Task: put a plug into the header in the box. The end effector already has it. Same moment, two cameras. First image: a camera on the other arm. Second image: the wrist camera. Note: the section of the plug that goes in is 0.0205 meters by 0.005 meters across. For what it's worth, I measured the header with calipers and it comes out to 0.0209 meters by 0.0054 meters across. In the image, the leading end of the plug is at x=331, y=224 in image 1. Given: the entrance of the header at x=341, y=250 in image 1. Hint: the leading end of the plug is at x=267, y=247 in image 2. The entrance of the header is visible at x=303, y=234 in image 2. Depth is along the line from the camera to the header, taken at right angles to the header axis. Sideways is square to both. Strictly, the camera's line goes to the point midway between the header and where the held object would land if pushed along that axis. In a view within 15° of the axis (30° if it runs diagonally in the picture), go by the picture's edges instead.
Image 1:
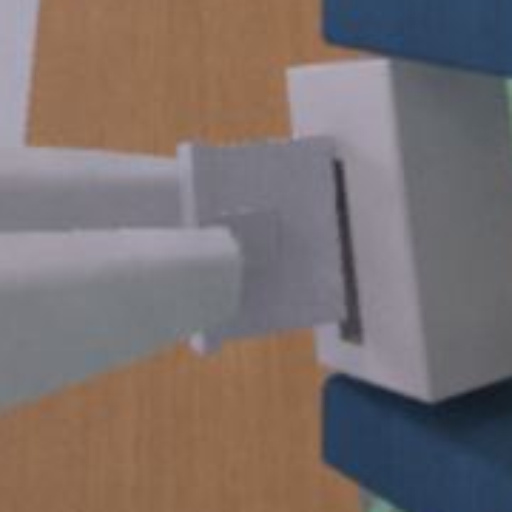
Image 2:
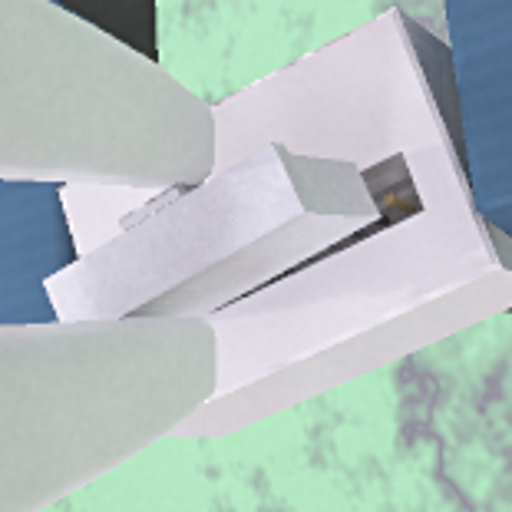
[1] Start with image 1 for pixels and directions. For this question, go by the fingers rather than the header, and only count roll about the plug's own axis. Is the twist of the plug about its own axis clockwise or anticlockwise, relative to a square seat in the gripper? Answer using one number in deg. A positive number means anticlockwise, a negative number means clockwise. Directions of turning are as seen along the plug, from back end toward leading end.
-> 26
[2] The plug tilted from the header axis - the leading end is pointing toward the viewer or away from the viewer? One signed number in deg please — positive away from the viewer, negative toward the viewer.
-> -7
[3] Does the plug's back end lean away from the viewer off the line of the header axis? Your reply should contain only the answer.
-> Yes
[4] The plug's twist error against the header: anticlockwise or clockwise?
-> The twist error is anticlockwise.
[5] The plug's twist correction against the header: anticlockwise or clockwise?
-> The twist correction is clockwise.
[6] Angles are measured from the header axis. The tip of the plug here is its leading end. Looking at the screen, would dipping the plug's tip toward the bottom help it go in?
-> No
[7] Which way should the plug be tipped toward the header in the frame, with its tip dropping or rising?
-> rising
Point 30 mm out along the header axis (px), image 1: x=87, y=311
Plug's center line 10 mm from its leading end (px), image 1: x=249, y=237
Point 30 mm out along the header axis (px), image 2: x=109, y=170
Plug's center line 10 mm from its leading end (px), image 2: x=210, y=247
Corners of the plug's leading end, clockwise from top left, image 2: x=160, y=275, x=355, y=162, x=382, y=217, x=183, y=328
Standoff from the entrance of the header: 0.9 mm
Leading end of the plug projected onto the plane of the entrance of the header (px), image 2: x=272, y=249
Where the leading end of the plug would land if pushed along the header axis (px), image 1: x=338, y=223
